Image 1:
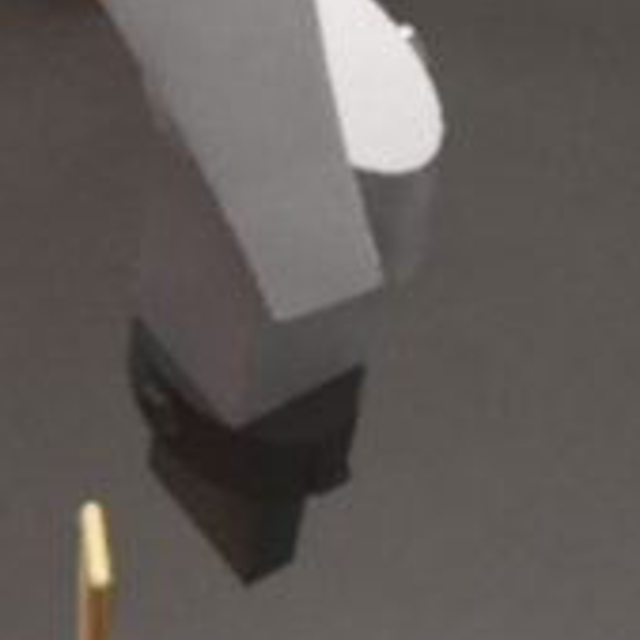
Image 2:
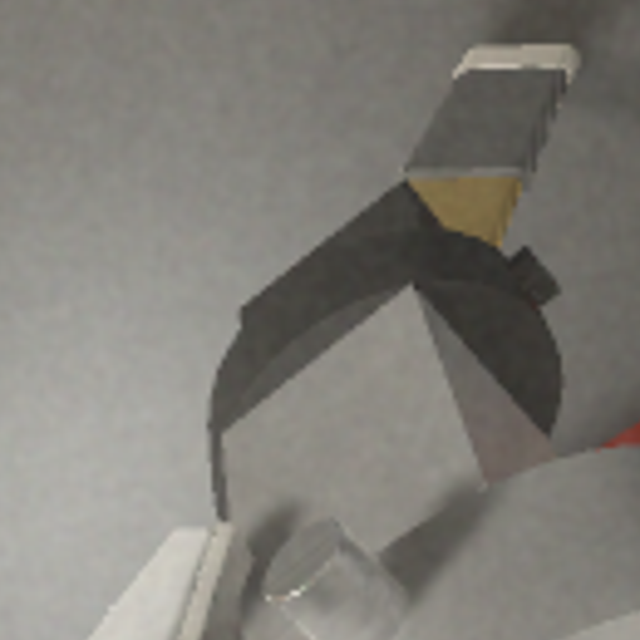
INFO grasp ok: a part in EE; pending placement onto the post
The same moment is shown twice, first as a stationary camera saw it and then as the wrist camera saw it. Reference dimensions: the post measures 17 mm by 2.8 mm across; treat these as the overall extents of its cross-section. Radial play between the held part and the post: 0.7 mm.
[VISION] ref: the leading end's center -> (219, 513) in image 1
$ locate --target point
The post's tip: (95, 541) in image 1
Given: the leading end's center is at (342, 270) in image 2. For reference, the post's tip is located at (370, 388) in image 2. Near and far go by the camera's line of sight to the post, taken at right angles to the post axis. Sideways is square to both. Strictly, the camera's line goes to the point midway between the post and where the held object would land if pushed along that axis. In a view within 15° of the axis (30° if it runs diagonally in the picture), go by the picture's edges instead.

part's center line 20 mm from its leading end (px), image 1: (235, 420)
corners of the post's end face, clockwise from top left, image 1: (85, 505), (96, 505), (105, 578), (94, 578)
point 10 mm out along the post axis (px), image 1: (96, 477)
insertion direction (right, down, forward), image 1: [-0.01, 0.83, 0.55]
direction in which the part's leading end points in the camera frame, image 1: [-0.07, 0.60, 0.80]
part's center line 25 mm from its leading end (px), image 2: (370, 377)
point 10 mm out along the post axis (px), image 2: (349, 436)
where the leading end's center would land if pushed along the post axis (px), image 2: (351, 254)
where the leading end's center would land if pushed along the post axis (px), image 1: (218, 537)
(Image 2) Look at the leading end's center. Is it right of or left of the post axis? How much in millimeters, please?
8 mm left
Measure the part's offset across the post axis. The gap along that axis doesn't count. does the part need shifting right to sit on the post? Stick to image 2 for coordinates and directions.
yes
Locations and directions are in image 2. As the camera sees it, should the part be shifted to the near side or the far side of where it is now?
the far side
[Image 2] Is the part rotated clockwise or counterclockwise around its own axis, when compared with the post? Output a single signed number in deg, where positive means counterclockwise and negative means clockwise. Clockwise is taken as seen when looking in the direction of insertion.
+30.1
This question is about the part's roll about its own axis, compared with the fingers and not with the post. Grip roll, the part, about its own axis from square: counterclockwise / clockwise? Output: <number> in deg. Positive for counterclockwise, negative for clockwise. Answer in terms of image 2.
+30.6
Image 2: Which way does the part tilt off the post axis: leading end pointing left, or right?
left
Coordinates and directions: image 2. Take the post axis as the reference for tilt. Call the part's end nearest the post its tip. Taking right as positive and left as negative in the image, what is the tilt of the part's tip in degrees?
-15.7°
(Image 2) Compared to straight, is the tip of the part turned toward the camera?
No
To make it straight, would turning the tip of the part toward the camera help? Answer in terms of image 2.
Yes
